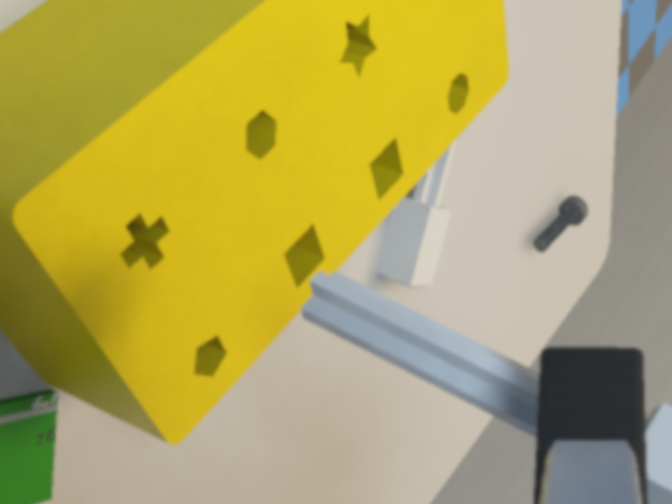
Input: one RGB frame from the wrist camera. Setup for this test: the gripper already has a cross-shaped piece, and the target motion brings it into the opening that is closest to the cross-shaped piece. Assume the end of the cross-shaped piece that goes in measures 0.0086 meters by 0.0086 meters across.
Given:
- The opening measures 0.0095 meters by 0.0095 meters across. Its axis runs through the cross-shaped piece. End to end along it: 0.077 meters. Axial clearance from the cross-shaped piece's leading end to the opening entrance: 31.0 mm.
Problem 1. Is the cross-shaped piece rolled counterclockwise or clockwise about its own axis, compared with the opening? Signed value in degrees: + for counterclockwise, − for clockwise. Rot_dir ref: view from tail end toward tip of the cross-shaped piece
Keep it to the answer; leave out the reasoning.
0

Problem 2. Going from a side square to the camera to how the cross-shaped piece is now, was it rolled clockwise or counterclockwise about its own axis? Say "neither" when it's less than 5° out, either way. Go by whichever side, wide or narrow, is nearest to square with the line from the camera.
Clockwise

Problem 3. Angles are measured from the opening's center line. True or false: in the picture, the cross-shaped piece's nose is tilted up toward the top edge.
True

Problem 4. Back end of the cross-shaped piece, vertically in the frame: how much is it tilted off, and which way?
4°, down

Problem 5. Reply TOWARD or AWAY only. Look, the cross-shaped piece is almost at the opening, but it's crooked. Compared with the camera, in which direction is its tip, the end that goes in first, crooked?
TOWARD

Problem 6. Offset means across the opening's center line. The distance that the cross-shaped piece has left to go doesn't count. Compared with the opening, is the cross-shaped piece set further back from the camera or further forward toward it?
Further back

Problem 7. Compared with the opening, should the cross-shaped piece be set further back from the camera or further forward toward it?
Further forward
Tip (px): [319, 294]
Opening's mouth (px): [145, 242]
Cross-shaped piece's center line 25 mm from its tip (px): [461, 366]
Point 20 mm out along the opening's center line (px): [246, 285]
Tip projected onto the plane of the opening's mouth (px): [160, 228]
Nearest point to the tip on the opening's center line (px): [305, 310]
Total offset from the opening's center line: 4 mm
